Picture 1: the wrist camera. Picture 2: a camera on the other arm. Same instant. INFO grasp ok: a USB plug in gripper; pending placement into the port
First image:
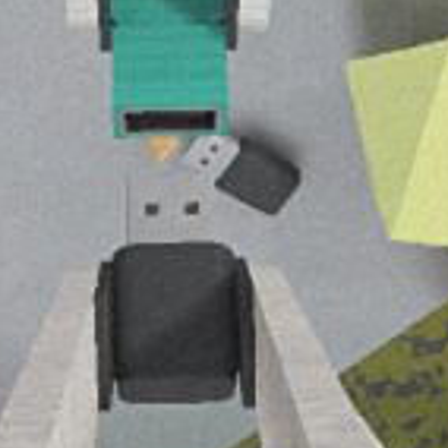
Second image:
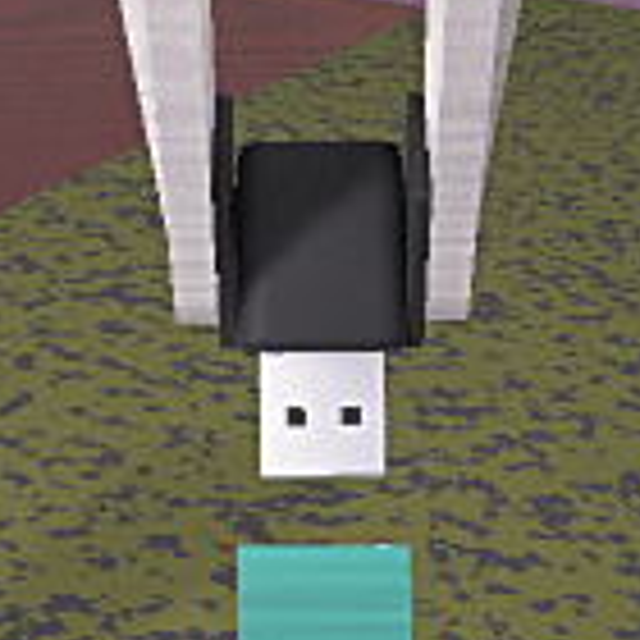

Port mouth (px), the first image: (170, 120)
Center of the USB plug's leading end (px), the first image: (171, 181)
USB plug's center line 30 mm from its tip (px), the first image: (176, 382)
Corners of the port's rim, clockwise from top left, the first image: (123, 111), (217, 109), (216, 130), (124, 132)
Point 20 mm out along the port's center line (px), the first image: (173, 249)
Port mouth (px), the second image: (323, 546)
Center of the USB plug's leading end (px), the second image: (323, 477)
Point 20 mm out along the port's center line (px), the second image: (321, 331)
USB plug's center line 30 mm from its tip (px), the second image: (319, 162)
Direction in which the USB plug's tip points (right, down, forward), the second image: [0.01, 1.00, 0.05]
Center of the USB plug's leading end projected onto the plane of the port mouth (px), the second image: (324, 546)
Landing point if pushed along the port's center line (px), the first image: (170, 140)
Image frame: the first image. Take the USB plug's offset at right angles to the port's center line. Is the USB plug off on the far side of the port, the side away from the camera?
Yes
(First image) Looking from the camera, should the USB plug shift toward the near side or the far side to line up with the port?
Near side
